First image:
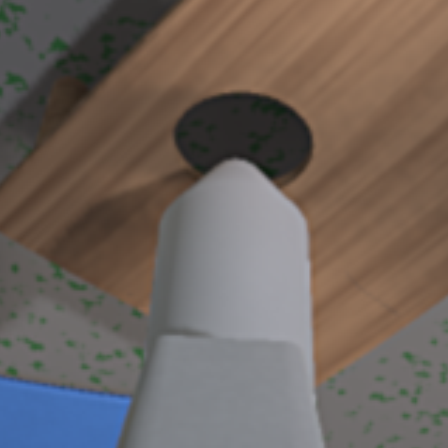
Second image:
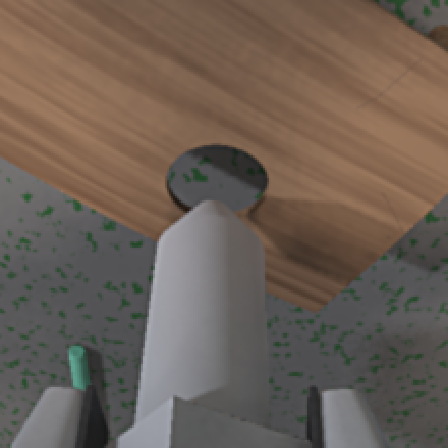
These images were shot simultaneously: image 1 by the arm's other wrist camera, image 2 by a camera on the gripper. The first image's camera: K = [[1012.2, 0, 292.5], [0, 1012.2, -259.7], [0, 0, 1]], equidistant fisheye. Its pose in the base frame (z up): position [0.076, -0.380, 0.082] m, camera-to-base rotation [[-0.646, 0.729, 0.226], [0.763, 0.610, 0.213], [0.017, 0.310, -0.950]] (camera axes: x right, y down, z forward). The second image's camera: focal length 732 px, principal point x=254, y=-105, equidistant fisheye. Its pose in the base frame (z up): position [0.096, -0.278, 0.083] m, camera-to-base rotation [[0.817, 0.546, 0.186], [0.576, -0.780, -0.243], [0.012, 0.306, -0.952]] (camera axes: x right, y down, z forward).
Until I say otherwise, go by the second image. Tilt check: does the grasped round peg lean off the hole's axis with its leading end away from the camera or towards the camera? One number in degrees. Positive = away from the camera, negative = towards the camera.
0

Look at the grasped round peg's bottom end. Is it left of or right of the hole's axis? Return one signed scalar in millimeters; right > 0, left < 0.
-0.5

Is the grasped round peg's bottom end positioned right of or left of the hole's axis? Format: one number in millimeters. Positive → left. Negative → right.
0.5
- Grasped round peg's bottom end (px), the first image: x=236, y=176
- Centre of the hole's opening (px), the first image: x=242, y=146
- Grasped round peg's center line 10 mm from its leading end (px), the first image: x=233, y=247
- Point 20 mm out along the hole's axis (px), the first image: x=237, y=287
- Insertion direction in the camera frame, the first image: [-0.02, -0.31, 0.95]
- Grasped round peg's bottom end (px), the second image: x=212, y=212
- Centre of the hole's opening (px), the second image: x=217, y=184
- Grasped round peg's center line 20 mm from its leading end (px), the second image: x=207, y=322
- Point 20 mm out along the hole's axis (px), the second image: x=212, y=286
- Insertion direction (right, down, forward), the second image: [-0.01, -0.31, 0.95]
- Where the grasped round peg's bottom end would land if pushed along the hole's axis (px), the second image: x=214, y=187
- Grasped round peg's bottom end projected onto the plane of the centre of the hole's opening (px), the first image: x=237, y=142
